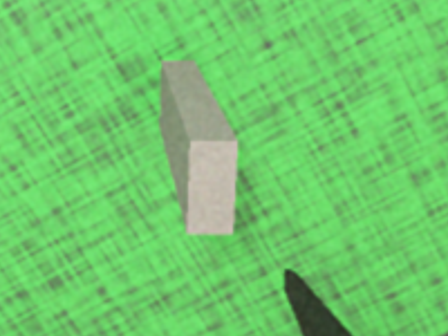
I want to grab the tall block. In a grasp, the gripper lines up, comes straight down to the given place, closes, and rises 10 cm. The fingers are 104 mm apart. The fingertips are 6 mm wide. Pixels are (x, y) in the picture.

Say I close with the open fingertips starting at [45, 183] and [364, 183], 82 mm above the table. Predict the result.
It's held firmly, and lifts cleanly.
